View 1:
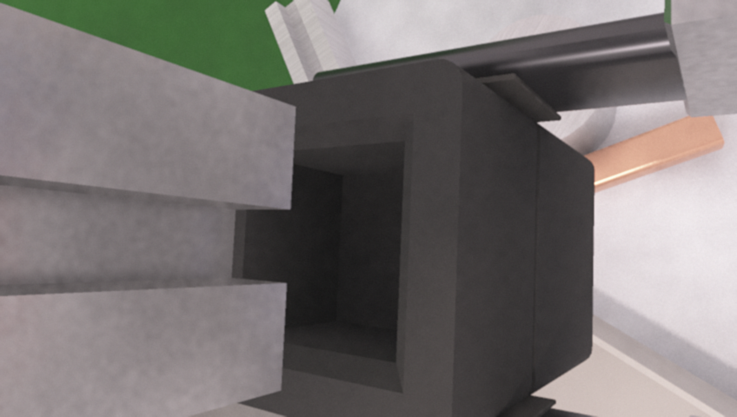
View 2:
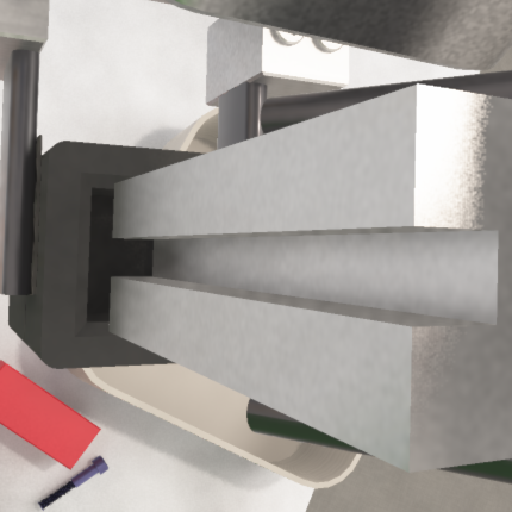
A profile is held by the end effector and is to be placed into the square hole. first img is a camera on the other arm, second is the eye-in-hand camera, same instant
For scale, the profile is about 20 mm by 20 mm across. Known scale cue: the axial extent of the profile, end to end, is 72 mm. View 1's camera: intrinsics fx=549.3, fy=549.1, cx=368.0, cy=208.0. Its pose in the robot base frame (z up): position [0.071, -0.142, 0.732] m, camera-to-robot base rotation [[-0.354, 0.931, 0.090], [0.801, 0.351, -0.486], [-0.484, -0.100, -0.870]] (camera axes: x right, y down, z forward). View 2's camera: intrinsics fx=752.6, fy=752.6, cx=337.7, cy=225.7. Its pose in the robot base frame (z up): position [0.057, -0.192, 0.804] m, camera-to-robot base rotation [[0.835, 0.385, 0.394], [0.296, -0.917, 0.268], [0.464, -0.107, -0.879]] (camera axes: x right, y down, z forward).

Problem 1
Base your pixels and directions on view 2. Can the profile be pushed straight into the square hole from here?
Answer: Yes. It's lined up and straight, so guide it straight in.
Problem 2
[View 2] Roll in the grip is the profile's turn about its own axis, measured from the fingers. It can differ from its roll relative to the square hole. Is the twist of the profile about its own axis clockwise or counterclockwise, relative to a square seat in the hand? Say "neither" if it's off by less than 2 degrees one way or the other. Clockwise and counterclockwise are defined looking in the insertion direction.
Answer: neither
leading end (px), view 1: (195,241)
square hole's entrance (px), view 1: (301,245)
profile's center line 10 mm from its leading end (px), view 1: (71,237)
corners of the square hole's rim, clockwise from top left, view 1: (236,150), (394,136), (384,366), (225,336)
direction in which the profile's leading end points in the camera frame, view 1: [0.56, 0.08, 0.83]
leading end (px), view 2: (183,258)
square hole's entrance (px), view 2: (159,256)
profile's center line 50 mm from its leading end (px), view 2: (364,268)
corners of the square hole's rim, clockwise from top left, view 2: (94,186), (223,195), (219,320), (88,323)
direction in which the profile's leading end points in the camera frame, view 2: [-0.48, 0.02, 0.88]
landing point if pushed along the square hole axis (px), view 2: (159,257)
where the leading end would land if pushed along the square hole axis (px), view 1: (300,246)
